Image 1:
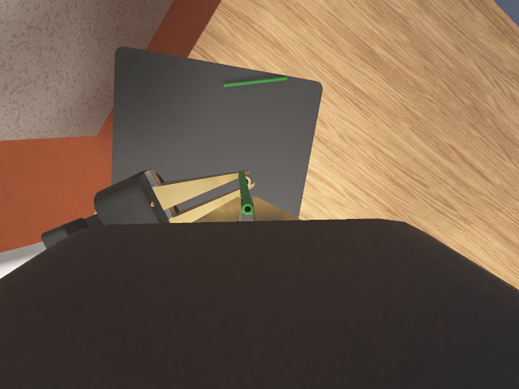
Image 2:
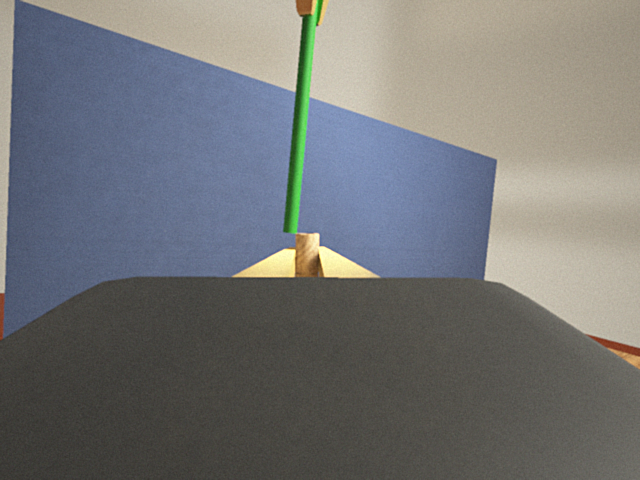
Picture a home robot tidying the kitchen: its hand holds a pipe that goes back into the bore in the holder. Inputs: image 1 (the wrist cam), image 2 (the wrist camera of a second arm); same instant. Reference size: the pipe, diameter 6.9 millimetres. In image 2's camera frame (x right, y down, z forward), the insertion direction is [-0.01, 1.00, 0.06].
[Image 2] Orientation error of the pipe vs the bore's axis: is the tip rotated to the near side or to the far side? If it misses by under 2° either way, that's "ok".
ok
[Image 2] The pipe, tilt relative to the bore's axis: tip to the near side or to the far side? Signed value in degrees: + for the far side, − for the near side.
0
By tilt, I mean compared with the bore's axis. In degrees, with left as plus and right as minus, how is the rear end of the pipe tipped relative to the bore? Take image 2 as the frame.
-5°
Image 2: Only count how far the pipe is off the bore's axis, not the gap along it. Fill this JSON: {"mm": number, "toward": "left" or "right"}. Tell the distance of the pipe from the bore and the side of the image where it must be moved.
{"mm": 8.7, "toward": "right"}
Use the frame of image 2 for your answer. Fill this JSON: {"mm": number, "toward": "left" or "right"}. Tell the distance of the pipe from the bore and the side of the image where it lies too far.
{"mm": 8.7, "toward": "left"}
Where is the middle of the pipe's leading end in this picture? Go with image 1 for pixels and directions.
[241, 174]
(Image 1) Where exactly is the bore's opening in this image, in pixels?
[245, 182]
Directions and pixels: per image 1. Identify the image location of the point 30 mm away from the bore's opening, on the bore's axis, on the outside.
[244, 186]
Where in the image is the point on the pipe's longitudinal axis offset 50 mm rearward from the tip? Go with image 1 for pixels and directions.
[243, 184]
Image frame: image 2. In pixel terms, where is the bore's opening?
[307, 233]
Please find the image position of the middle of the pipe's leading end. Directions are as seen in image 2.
[289, 232]
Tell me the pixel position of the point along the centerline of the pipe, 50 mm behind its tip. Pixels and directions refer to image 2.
[299, 132]
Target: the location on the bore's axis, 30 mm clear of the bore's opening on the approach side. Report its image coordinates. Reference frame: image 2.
[307, 173]
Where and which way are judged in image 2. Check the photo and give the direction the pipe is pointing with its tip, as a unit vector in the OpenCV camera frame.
[-0.10, 0.99, 0.05]
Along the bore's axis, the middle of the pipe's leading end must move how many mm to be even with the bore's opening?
0.4 mm
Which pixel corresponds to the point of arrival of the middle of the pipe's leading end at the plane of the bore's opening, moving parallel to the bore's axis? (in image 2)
[289, 233]
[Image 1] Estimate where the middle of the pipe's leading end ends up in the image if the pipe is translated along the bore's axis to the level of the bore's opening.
[241, 174]
